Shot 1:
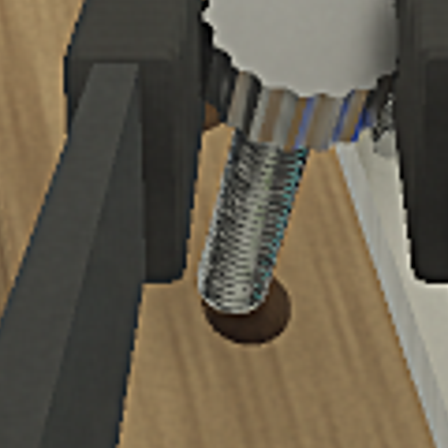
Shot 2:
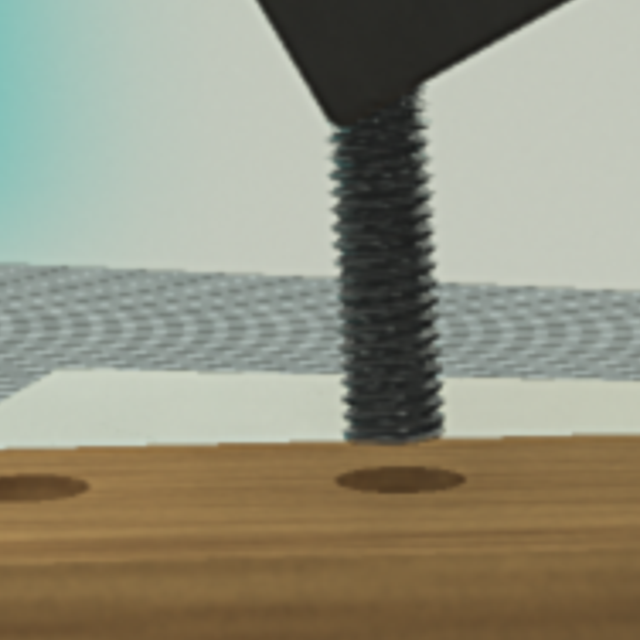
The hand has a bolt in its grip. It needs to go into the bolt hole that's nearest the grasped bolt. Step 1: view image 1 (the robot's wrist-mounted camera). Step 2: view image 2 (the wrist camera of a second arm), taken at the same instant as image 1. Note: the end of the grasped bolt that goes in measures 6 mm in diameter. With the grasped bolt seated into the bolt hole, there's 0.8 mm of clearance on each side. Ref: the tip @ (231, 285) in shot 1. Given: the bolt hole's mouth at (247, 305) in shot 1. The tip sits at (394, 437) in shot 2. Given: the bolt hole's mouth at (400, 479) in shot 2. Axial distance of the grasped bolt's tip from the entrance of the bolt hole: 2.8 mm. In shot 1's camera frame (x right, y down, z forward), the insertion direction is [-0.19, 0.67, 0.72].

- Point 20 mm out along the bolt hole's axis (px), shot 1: (292, 165)
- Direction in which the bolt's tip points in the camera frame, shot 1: [-0.19, 0.71, 0.68]
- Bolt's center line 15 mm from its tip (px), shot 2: (380, 168)
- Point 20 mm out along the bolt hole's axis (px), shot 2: (401, 125)
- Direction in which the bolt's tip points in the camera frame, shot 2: [0.09, 0.96, 0.27]
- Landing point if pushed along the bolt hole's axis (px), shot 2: (394, 486)
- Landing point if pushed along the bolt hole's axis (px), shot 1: (225, 303)
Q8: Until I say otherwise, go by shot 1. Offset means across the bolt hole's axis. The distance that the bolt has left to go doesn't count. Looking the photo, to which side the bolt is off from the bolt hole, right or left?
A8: Left
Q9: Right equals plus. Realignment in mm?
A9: 2 mm
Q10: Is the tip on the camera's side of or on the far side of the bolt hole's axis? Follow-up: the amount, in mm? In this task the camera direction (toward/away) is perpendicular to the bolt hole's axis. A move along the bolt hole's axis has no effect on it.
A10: 0 mm
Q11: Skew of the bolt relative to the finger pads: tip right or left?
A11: Left
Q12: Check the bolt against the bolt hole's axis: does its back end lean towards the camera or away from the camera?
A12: Away
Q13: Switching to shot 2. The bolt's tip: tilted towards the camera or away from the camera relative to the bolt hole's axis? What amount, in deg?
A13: Towards, 0.6 degrees
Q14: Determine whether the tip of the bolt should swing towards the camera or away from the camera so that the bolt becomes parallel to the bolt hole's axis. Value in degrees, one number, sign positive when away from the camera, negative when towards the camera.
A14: +0.6
